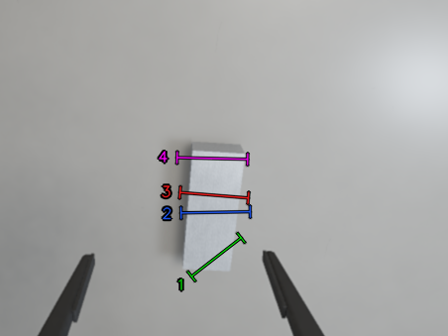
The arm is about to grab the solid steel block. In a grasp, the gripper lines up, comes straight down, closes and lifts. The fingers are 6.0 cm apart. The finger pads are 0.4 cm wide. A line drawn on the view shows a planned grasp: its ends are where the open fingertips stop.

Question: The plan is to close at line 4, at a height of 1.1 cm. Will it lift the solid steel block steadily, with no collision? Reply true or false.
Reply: false
